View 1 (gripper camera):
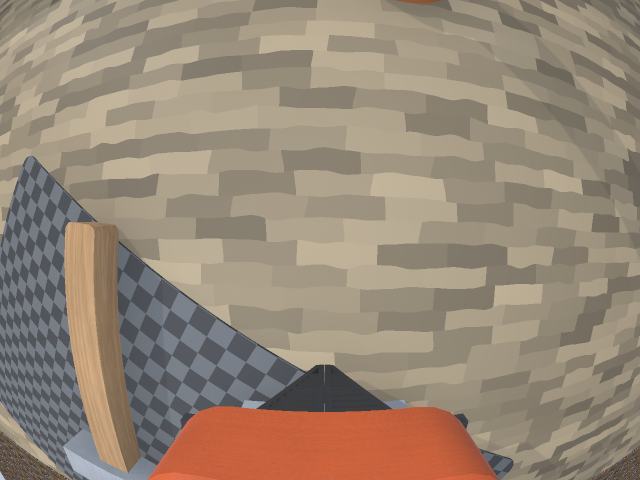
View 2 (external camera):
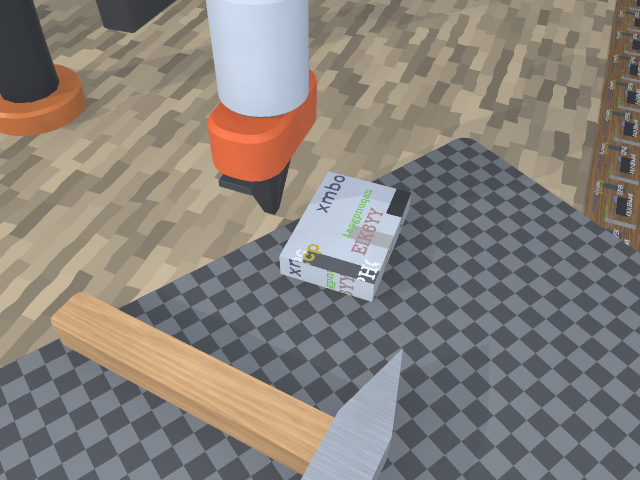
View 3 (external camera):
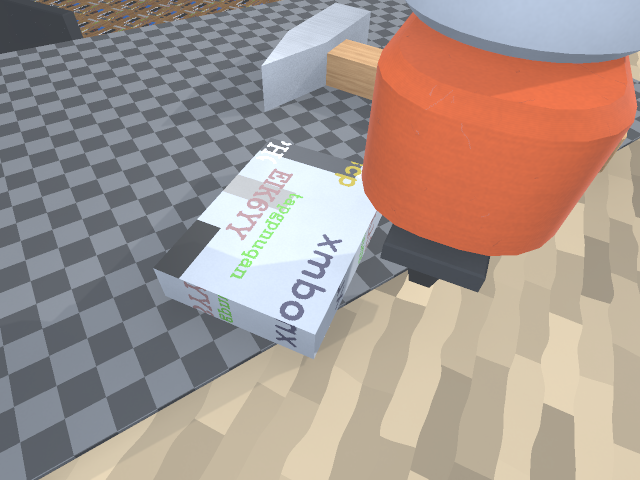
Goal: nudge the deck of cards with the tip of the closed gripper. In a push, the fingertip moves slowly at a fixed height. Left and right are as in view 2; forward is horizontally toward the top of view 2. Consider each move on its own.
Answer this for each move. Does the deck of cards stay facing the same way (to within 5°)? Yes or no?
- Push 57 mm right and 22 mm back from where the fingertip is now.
Yes
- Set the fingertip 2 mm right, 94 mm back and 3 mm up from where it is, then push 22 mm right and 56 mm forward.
No
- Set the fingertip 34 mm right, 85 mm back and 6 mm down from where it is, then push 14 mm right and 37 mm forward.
Yes
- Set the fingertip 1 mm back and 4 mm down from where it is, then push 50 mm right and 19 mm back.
Yes
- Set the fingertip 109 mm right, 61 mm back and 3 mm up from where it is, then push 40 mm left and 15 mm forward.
No
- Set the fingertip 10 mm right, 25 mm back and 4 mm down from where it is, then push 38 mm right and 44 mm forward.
No
